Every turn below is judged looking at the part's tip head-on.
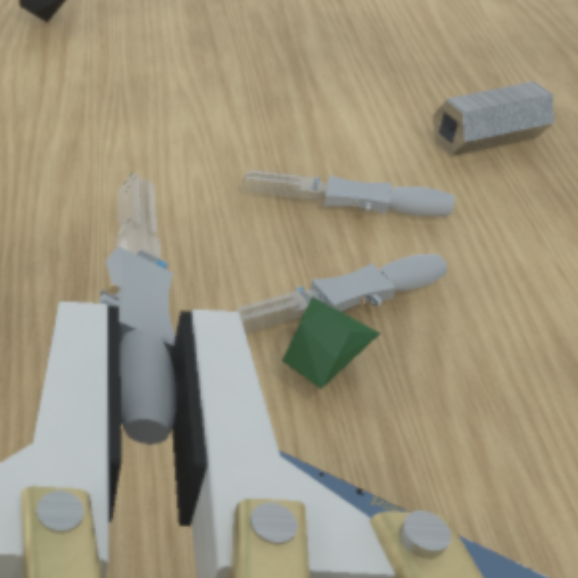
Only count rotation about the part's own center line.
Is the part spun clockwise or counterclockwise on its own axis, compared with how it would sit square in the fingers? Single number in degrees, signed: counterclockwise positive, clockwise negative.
27
